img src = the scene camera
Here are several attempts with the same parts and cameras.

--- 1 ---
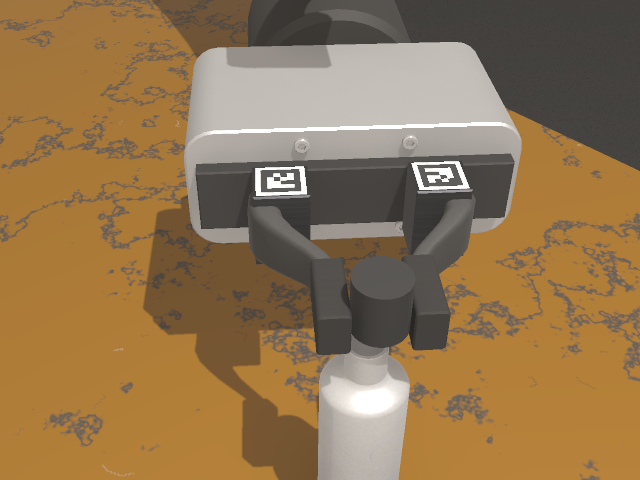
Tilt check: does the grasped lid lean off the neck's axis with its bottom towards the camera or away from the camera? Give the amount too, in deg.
0°
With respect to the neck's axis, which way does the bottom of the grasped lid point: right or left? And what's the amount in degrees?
0°
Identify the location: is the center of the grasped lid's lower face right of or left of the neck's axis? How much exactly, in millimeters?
Right, 2.9 mm
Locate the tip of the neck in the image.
[367, 342]

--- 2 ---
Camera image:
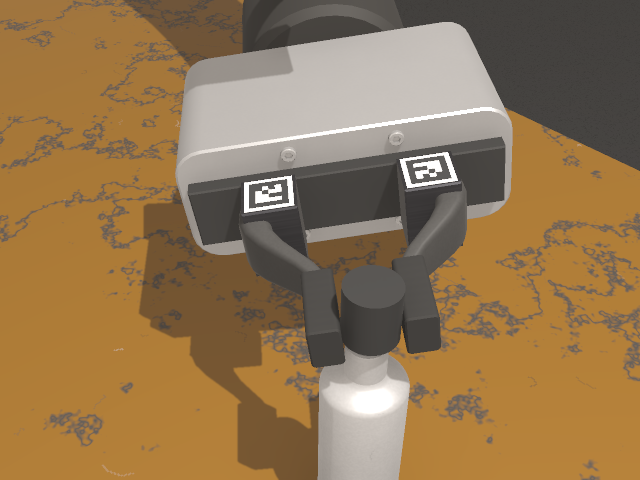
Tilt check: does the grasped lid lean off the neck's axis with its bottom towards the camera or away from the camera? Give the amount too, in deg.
0°
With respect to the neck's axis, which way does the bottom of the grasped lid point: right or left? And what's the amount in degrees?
0°
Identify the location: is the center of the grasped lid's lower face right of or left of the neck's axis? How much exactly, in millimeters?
Right, 0.6 mm
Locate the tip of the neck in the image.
[367, 342]

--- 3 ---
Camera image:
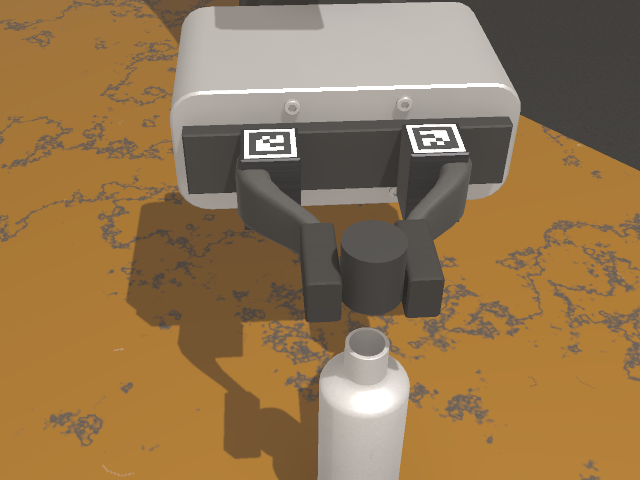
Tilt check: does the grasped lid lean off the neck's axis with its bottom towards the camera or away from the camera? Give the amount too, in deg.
0°
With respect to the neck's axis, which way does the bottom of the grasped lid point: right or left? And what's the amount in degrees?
0°
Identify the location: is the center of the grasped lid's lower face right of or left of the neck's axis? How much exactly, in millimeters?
0.0 mm
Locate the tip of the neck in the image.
[367, 342]

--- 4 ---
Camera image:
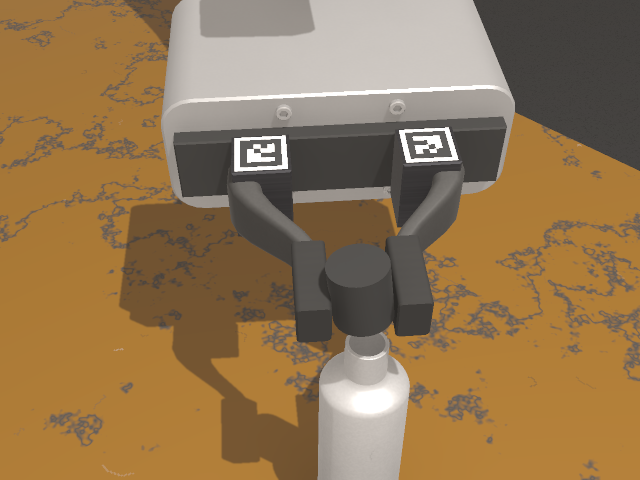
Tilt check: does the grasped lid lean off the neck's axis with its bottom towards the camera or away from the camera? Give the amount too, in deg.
Away, 1°
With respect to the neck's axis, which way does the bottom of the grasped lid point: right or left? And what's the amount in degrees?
Right, 7°
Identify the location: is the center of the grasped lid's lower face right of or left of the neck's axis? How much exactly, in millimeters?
Left, 1.5 mm
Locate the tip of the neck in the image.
[367, 342]

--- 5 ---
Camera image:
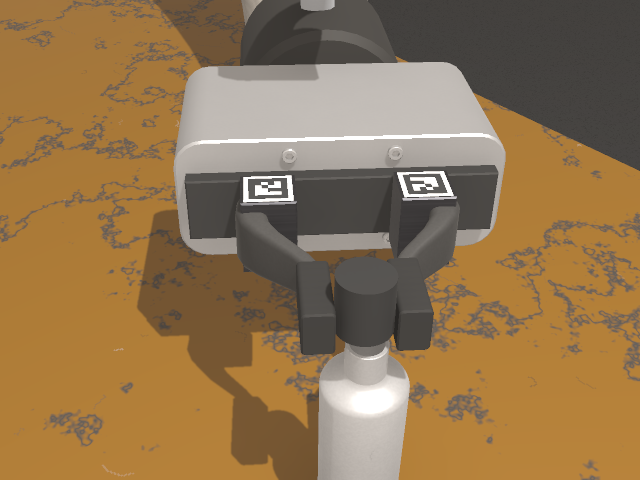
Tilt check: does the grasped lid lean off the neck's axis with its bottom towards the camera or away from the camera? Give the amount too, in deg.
Towards, 5°
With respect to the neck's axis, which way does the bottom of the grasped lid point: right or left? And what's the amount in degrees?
Right, 1°
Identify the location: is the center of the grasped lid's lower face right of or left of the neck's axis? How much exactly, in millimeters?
Left, 1.3 mm
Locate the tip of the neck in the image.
[367, 342]

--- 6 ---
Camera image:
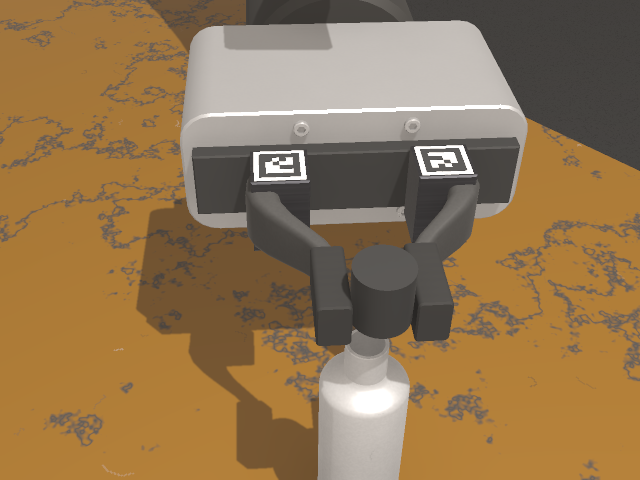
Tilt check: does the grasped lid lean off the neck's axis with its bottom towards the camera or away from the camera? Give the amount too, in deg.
Away, 2°
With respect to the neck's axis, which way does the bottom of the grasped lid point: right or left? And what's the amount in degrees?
0°
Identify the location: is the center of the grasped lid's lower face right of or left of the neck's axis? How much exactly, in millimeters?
Right, 3.0 mm
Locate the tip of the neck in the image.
[367, 342]
